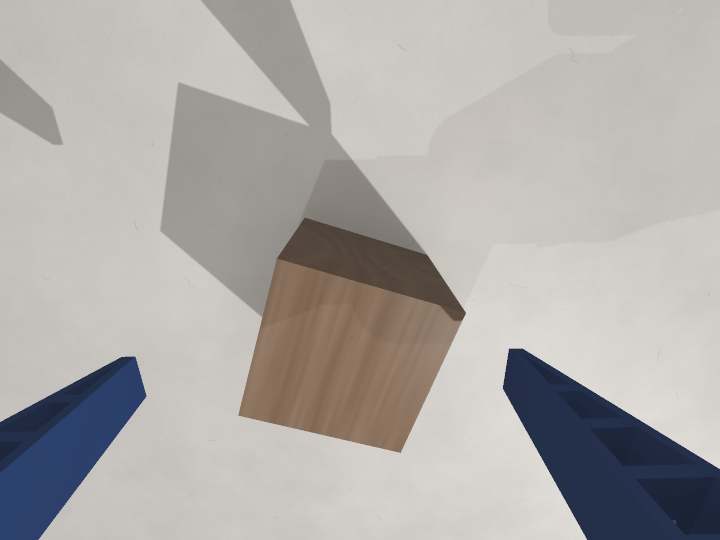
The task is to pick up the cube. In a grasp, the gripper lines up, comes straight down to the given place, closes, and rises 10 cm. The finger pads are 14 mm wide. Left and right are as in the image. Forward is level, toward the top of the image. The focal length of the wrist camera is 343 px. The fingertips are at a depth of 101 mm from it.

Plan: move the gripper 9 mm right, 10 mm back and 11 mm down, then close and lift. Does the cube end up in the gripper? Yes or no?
No
